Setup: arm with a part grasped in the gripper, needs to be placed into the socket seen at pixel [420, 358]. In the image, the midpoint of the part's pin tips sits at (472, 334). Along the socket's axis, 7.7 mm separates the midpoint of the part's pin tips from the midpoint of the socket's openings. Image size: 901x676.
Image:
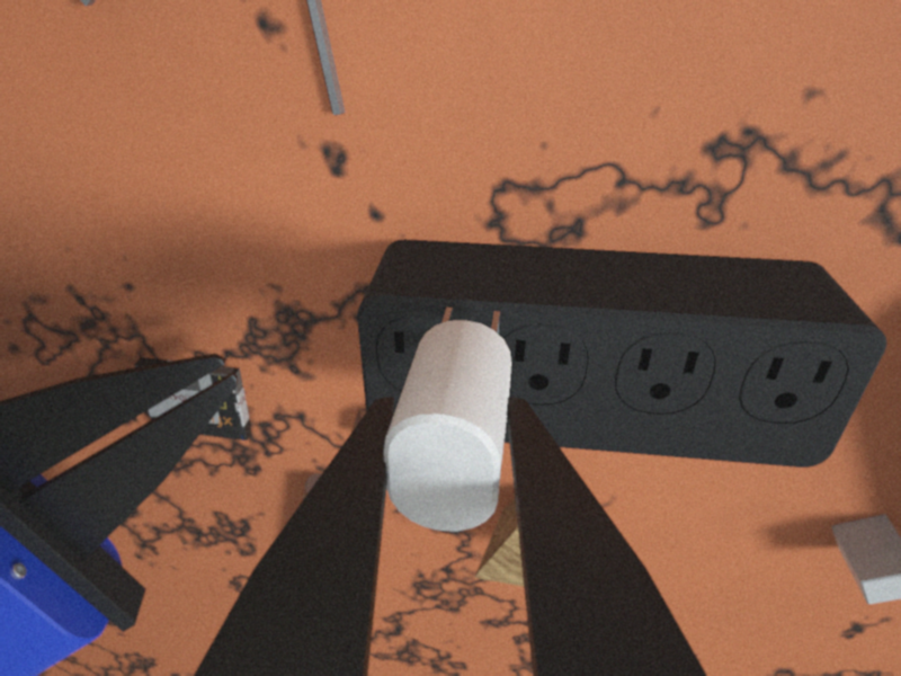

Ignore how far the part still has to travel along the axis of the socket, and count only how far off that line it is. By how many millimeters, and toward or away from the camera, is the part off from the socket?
17.0 mm toward the camera.

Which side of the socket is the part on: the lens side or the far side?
the lens side

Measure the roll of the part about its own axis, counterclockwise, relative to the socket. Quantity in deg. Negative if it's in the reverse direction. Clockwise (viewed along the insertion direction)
0

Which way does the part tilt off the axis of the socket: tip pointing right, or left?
Right

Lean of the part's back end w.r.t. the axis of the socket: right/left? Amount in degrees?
2° left
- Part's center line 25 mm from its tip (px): (460, 391)
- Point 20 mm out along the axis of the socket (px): (409, 401)
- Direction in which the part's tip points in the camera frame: [0.15, -0.53, 0.83]
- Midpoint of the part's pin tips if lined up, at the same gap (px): (416, 373)
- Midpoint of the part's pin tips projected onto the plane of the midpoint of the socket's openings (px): (474, 319)
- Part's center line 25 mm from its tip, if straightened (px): (464, 393)
